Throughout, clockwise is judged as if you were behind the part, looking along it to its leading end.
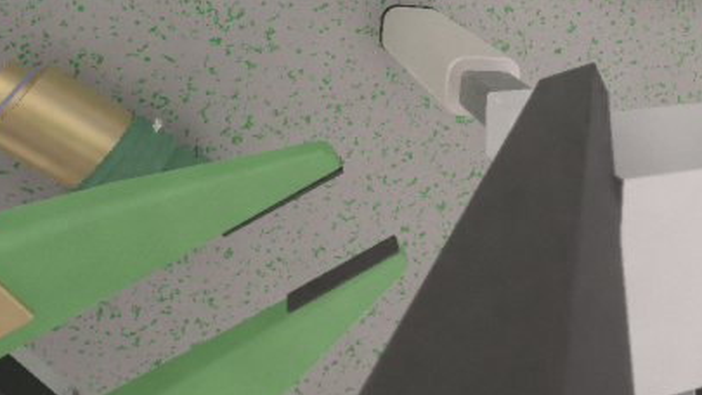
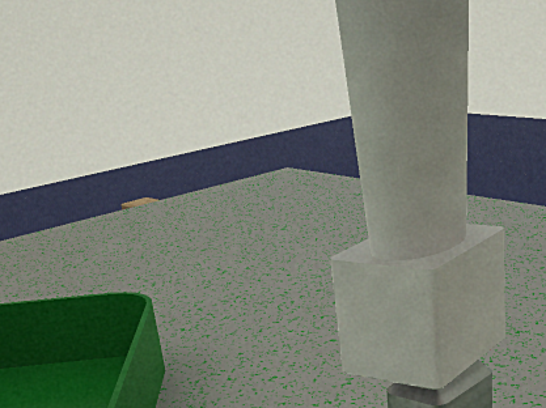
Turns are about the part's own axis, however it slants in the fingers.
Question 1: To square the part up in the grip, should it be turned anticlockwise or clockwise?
anticlockwise
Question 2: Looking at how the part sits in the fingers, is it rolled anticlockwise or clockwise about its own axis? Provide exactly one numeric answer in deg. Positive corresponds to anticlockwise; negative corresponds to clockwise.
-28
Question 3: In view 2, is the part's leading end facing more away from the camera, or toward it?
away
